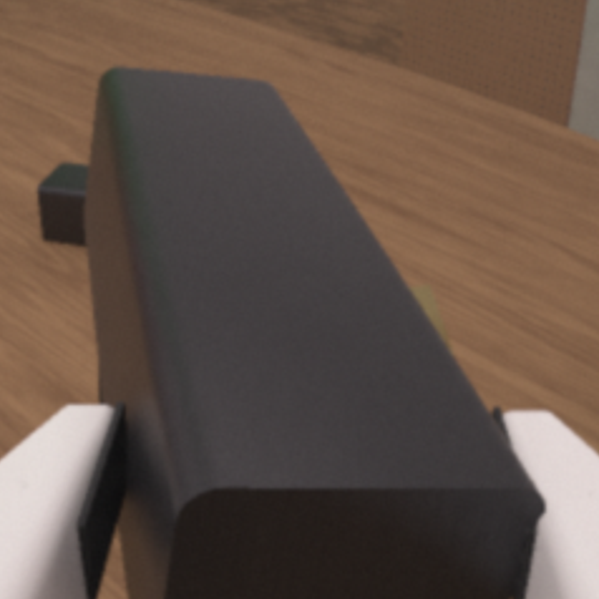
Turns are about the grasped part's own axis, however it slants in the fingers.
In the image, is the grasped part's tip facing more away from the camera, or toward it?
away
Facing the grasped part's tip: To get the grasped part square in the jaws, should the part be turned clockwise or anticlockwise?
clockwise
